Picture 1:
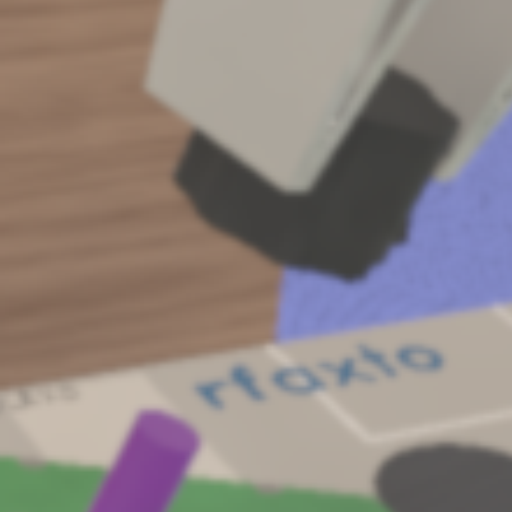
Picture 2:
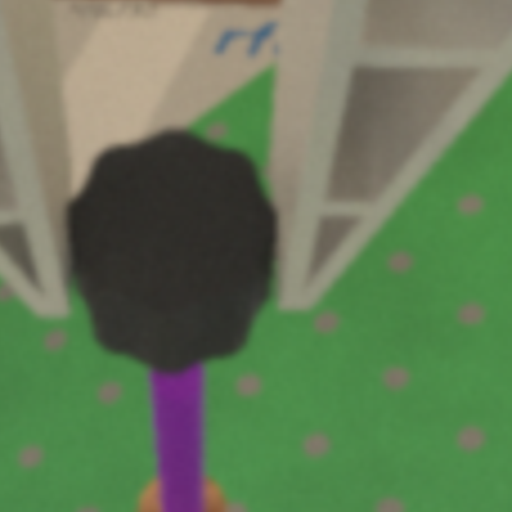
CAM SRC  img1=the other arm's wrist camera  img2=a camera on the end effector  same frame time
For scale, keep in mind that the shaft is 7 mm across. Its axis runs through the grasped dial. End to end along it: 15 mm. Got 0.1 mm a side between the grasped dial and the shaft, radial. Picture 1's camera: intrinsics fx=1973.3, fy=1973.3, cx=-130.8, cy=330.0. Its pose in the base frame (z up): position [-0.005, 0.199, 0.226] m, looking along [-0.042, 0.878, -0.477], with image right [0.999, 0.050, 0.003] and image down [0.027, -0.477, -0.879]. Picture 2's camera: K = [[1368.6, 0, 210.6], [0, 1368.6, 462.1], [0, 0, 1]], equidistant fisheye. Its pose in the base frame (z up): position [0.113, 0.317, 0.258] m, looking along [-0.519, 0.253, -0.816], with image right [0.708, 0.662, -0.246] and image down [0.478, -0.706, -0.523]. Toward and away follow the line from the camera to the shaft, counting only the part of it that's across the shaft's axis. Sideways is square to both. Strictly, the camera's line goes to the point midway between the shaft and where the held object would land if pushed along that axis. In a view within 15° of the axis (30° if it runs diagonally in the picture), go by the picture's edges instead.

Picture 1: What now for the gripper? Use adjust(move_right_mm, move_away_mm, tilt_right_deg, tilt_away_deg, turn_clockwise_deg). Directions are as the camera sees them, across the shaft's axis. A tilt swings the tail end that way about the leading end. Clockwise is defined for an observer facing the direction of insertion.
adjust(0.1, 0.0, 0, 0, 0)
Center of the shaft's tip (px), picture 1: (168, 430)
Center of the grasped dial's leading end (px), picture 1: (276, 221)
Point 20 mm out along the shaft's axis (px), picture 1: (256, 259)
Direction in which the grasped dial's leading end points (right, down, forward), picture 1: [-0.34, 0.82, 0.46]
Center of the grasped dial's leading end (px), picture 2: (173, 286)
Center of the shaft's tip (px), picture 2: (176, 374)
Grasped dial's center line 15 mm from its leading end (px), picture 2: (171, 218)
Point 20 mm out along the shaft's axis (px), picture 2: (174, 304)
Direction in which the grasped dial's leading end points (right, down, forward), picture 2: [-0.01, 0.33, 0.94]
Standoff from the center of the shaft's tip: 24.2 mm
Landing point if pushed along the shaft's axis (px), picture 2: (176, 374)
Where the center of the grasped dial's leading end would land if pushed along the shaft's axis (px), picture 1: (168, 429)
